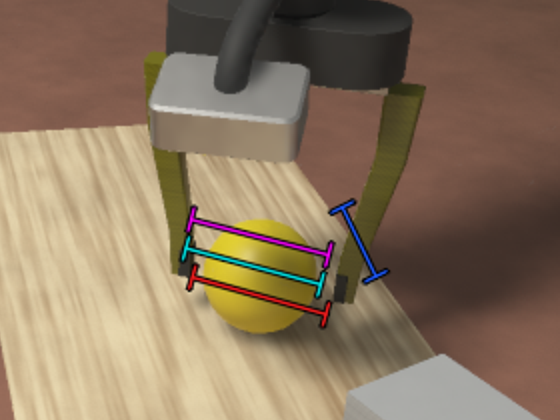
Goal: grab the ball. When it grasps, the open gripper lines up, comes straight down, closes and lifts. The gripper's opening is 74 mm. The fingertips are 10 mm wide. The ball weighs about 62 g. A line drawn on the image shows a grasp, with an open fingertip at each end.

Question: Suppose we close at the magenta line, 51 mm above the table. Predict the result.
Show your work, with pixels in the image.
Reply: Open fingertips: [191, 219] and [328, 254]
Way in: clear.
The fingers overlap it by 7 mm from their tips.
They meet a corner or a slope.
That's too steep for friction to hold.
Answer: It slips out of the fingers as they lift.
